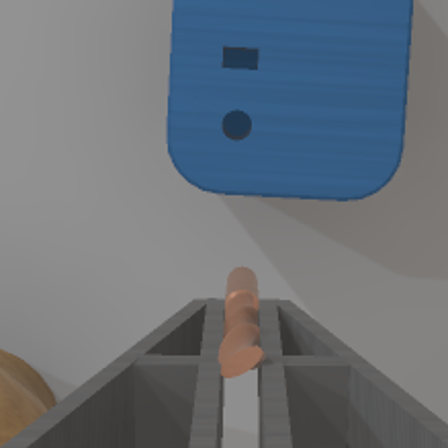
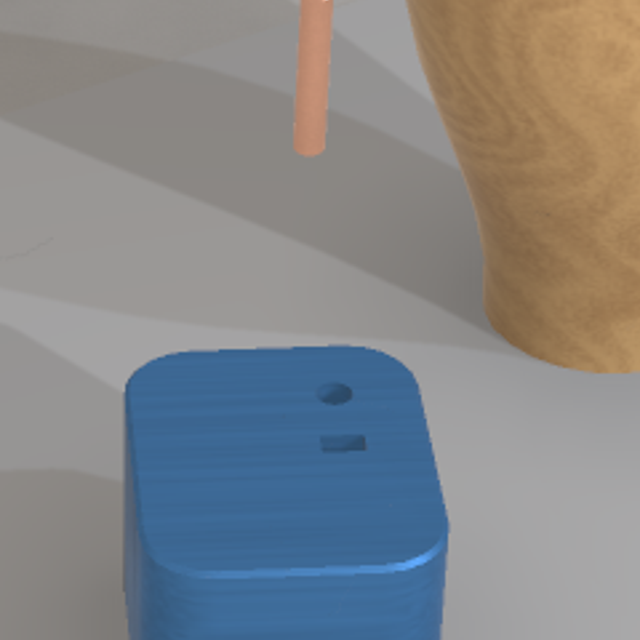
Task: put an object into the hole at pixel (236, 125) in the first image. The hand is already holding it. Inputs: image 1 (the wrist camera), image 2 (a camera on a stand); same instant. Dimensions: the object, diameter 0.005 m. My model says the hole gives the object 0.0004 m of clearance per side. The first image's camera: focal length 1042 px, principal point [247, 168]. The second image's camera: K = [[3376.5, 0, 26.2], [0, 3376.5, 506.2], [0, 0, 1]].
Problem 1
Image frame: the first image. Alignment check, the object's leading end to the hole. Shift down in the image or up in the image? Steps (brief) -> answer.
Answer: Leading end at [242, 281], hole at [236, 125]
Gap along the axis ≈ 29.2 mm
Pushed straight in, it lands at [242, 252]
Its miss has a component of 126.7 px down in the image
Scale that way ≈ 5.2 px/mm
Offset = 126.7 / 5.2 = 24.4 mm
Answer: Up

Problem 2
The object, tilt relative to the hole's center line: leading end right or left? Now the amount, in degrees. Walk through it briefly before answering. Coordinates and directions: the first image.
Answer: Leading end at [242, 281]
50 mm back along its center line: [241, 336]
If it were straight, that would be at [241, 363]
The difference has a component of 0.1 px left
At about 8.52 px/mm, that's 0.1 / 8.52 = 0.0 mm
Its tail end leans asin(0.0 / 50) = 0° that way
Answer: 0°

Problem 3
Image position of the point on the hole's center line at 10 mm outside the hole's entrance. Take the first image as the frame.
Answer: [236, 127]

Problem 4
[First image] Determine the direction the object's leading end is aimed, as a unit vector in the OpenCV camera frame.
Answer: [0.00, -0.02, 1.00]

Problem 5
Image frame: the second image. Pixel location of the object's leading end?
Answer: [308, 148]

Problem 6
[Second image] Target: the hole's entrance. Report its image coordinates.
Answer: [334, 393]

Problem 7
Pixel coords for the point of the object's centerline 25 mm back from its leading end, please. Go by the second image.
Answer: [316, 12]

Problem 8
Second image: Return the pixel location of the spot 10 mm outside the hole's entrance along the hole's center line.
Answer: [336, 340]

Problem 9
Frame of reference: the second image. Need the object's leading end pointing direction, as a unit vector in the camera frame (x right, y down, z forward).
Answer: [0.01, 0.74, 0.67]

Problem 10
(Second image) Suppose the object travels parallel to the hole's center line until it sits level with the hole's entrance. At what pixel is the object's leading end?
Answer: [302, 304]

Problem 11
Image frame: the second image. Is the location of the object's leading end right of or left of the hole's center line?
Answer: Left

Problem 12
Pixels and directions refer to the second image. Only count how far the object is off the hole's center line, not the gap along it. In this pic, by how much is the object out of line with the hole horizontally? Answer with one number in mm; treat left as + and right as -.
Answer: +5.5 mm
